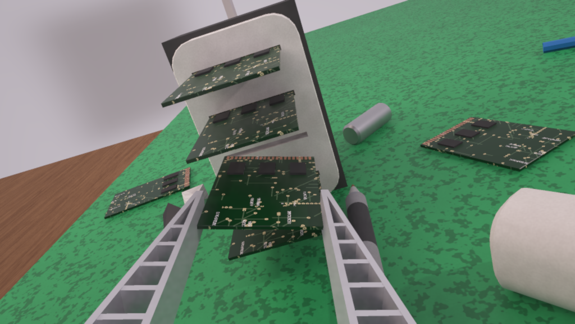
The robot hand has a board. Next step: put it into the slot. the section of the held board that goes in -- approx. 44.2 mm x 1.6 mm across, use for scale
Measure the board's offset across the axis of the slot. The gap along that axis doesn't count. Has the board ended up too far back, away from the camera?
Yes

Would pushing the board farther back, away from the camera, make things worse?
Yes

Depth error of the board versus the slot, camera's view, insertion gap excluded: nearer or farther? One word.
farther

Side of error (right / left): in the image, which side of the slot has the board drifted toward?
Right

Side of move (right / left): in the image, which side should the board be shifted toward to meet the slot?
Left

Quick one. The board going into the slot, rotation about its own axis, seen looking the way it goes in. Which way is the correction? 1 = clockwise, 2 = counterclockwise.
2

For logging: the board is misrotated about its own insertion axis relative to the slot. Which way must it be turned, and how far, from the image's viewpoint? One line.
counterclockwise 17 degrees
